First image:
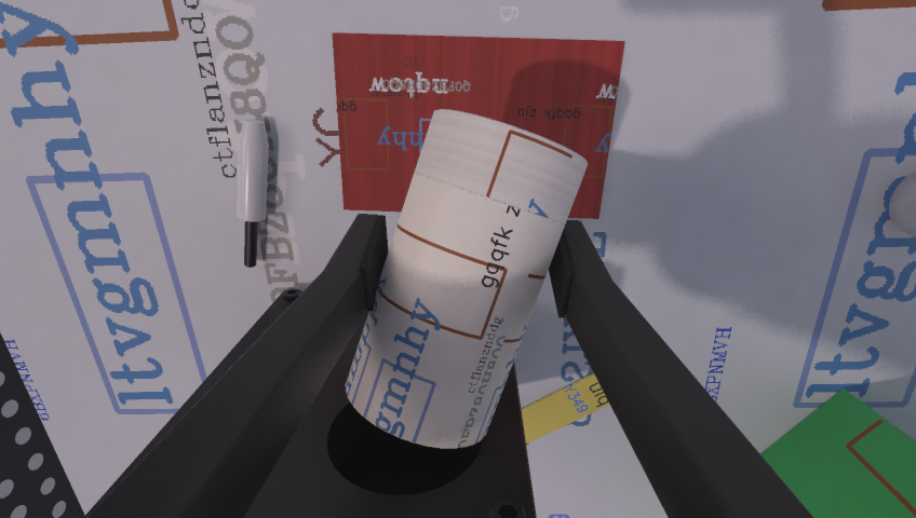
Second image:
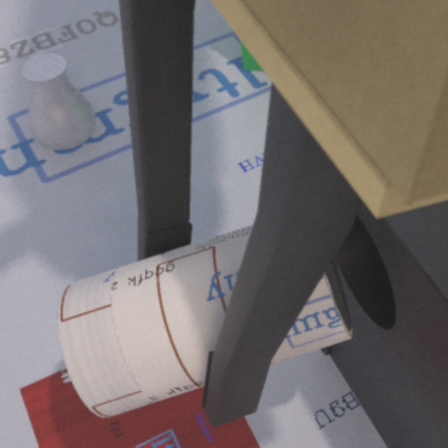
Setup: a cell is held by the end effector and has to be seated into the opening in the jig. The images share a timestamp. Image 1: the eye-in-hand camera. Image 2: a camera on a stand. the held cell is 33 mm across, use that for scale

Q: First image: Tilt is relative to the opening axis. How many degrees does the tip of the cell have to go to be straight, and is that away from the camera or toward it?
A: 11°, away from the camera

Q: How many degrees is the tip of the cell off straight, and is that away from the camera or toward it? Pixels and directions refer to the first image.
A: 11°, toward the camera

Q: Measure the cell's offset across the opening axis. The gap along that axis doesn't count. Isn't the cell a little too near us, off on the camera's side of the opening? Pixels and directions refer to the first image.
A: No

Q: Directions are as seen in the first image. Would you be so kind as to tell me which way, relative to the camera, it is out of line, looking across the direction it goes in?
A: Away from the camera

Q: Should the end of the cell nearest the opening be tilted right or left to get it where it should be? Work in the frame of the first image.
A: right

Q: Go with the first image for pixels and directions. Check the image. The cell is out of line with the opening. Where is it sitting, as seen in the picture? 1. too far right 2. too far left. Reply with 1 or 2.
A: 1

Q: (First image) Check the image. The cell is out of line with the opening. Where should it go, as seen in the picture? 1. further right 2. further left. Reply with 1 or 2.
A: 2
